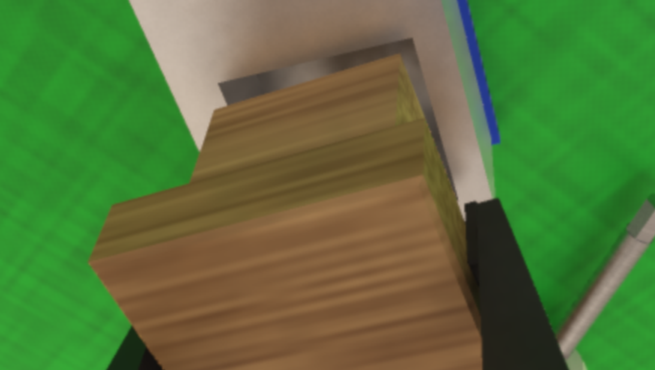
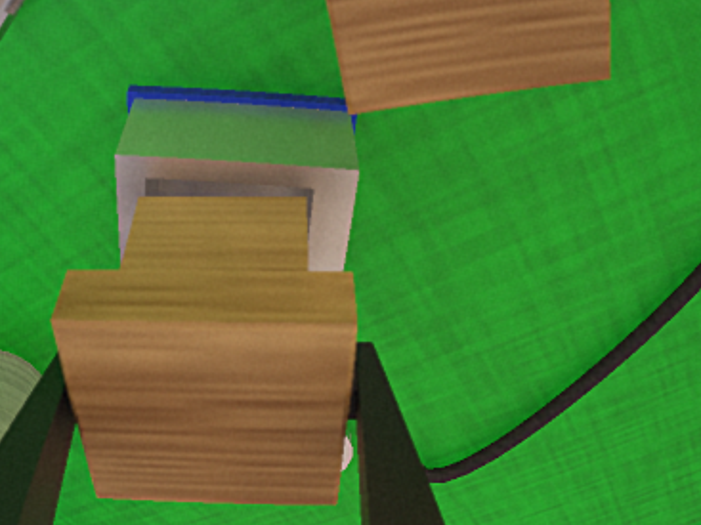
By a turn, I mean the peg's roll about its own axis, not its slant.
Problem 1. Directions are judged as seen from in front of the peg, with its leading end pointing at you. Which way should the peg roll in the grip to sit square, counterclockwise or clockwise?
clockwise
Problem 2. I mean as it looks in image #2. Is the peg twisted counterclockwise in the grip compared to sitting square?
no
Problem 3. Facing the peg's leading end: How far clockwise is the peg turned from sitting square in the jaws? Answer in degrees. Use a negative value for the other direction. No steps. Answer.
-2
